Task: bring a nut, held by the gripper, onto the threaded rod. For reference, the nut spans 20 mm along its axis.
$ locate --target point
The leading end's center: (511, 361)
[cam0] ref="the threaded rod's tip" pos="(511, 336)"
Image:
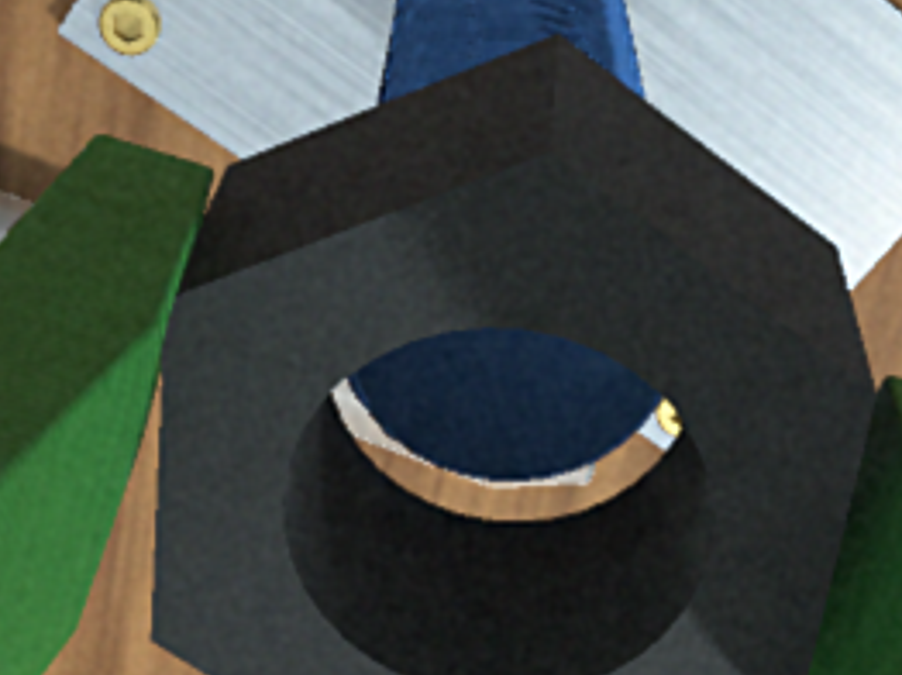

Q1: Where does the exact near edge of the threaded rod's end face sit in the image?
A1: (510, 183)
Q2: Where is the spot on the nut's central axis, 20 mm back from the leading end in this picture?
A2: (497, 519)
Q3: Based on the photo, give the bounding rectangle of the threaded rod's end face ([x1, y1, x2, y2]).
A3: [349, 183, 673, 478]
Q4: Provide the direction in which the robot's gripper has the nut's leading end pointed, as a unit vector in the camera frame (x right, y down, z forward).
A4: [0.04, -0.49, 0.87]
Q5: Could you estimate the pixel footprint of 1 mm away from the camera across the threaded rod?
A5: 13.6
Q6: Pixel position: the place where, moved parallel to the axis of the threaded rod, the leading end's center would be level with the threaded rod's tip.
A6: (511, 337)
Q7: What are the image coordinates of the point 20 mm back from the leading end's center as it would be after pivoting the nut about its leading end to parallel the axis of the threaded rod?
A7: (512, 514)
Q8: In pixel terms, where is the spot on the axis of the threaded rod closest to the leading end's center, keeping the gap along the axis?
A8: (511, 360)
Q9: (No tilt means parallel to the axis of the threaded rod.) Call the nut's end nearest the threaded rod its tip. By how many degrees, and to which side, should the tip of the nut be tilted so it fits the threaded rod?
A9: 2° to the left
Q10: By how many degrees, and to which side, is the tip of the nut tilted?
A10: 2° to the right
